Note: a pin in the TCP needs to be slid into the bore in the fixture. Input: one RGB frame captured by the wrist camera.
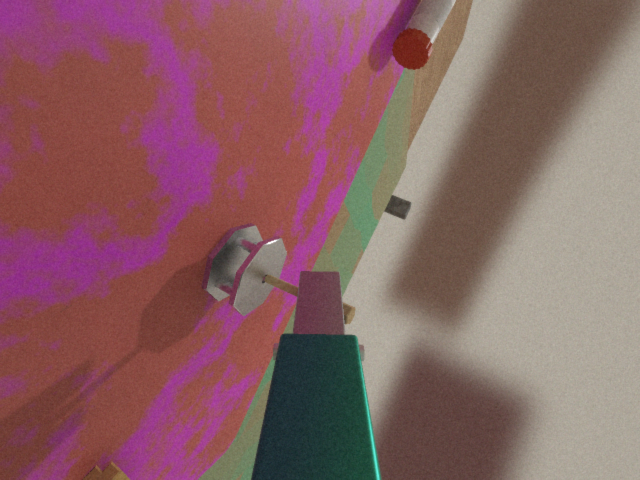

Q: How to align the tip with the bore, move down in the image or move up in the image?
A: Down

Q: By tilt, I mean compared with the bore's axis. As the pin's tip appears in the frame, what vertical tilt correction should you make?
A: Tip tilted up

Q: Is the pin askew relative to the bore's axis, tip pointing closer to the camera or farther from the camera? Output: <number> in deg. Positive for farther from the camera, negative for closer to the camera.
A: 13

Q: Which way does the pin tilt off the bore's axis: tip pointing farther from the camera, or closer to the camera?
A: Farther

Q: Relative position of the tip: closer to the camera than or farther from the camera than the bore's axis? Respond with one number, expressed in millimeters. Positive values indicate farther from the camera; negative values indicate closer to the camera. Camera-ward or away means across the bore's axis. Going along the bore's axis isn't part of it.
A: 1

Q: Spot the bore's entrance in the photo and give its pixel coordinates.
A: [265, 278]

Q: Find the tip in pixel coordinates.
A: [267, 278]

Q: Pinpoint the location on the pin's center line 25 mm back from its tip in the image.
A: [305, 295]

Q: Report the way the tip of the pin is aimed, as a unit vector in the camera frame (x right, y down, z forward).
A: [-0.83, -0.28, 0.49]

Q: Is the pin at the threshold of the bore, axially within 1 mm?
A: Yes

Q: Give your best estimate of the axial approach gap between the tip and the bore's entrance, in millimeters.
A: 1

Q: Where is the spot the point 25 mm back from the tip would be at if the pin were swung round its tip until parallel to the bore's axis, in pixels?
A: [308, 300]

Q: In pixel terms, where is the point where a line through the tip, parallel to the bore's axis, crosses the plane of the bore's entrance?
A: [266, 277]
